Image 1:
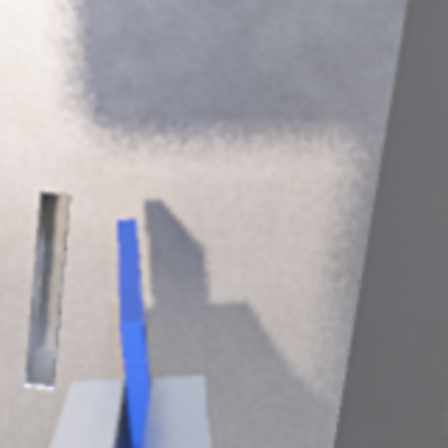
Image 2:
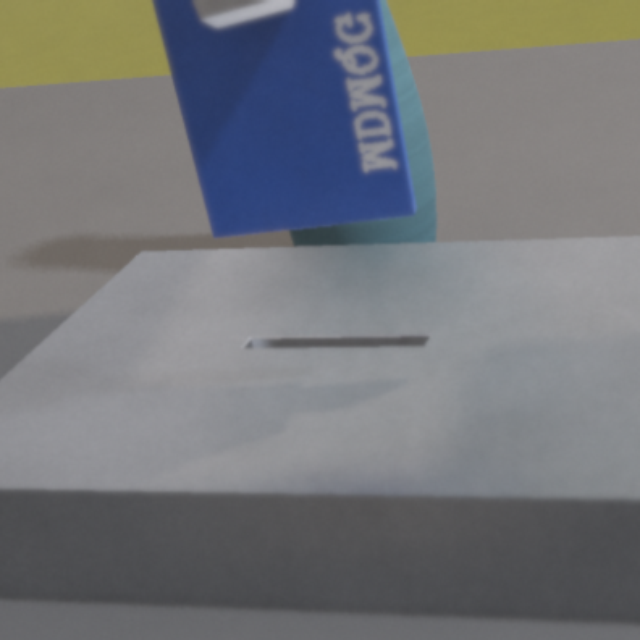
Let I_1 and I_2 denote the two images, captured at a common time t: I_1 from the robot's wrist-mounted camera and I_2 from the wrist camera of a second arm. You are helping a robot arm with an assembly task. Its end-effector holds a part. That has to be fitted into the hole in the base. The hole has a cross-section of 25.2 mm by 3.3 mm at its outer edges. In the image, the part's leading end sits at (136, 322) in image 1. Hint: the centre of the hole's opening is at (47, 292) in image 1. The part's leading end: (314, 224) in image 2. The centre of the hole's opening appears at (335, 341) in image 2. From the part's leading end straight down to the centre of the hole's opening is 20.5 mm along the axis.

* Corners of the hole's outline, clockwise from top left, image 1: (41, 192), (69, 196), (52, 387), (26, 384)
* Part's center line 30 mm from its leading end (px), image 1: (142, 435)
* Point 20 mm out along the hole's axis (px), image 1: (30, 352)
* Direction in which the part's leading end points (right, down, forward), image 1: [-0.11, -0.41, 0.90]
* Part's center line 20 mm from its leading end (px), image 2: (278, 56)
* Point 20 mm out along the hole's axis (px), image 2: (306, 195)
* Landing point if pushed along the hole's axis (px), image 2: (345, 380)
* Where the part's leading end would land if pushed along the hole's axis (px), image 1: (143, 263)
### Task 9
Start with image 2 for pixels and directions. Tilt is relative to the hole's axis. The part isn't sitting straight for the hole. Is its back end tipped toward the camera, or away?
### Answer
Toward
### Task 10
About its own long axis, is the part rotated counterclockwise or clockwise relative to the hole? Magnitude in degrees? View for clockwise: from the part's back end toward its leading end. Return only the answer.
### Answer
Counterclockwise, 11°
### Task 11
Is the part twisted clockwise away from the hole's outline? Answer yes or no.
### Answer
No
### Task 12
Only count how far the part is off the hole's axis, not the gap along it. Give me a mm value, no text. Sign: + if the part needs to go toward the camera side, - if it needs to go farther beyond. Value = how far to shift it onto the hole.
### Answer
-12.6
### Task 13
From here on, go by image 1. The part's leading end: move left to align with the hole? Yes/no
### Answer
Yes
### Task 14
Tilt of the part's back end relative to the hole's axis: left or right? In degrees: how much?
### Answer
Right, 3°
